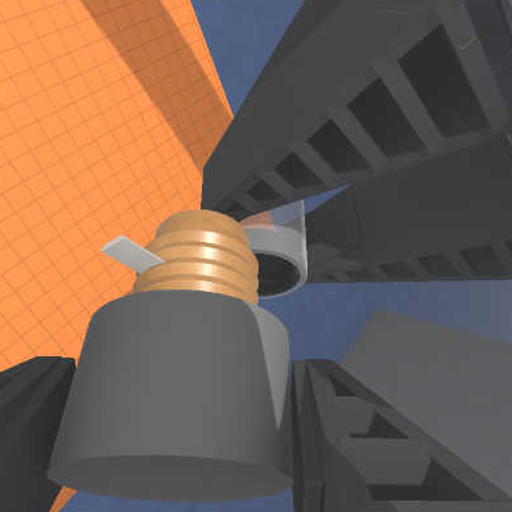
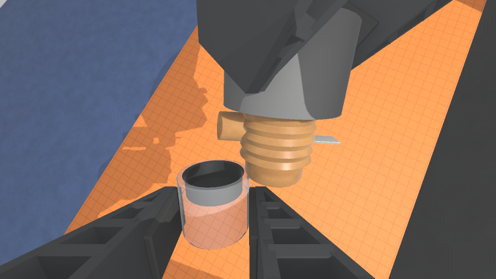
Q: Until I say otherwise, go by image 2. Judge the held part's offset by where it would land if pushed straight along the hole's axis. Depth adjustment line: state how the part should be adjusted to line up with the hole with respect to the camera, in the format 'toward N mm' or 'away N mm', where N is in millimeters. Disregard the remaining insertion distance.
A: away 3.5 mm

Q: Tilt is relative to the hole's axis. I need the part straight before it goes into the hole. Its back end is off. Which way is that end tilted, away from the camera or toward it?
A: Toward the camera.

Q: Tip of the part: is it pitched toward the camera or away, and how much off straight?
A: Away, 3°

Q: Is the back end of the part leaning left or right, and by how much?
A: Right, 3°

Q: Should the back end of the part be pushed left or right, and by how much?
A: Left, 3°

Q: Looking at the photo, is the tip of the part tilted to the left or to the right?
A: To the left.

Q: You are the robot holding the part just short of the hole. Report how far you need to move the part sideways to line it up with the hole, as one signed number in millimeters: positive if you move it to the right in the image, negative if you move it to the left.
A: -21.8 mm
